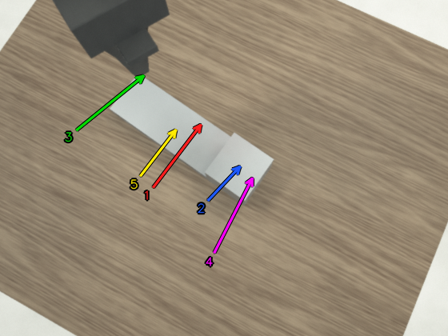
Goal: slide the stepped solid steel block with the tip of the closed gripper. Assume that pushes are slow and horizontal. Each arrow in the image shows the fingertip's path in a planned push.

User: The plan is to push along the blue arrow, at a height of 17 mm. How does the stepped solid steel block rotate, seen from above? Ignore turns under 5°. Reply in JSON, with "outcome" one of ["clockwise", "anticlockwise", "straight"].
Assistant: {"outcome": "anticlockwise"}
